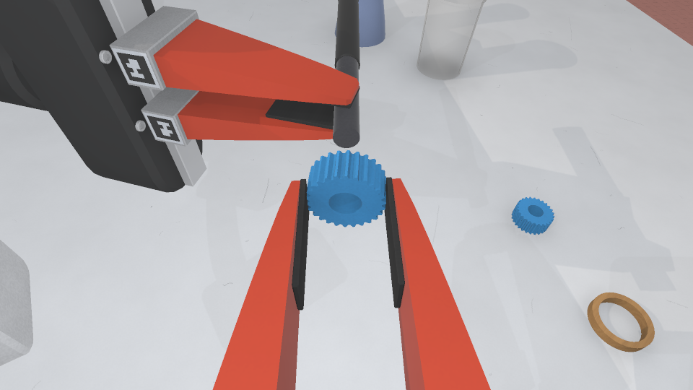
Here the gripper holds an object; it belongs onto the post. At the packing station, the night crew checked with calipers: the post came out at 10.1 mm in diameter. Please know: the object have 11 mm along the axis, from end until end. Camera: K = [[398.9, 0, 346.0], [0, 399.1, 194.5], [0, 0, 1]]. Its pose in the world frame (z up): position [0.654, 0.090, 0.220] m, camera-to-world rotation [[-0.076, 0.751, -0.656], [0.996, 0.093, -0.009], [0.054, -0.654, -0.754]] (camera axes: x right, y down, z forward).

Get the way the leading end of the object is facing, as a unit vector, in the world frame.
[-1.00, -0.01, 0.02]
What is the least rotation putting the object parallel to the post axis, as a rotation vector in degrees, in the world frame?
[0, -2, 3]
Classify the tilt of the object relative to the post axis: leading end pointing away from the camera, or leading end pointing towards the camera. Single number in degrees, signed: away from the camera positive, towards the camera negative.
-2
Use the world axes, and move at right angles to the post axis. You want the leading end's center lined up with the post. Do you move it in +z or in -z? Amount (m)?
0.0014 m -z
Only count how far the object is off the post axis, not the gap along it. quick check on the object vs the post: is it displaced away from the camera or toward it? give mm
toward the camera, 1.3 mm
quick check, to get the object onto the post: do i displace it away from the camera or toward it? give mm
away from the camera, 1.3 mm
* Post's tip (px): (346, 137)
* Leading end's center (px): (347, 178)
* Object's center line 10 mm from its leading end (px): (345, 201)
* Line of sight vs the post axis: 40°
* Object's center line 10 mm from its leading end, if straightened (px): (347, 201)
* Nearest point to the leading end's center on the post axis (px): (345, 180)
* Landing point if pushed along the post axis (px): (348, 135)
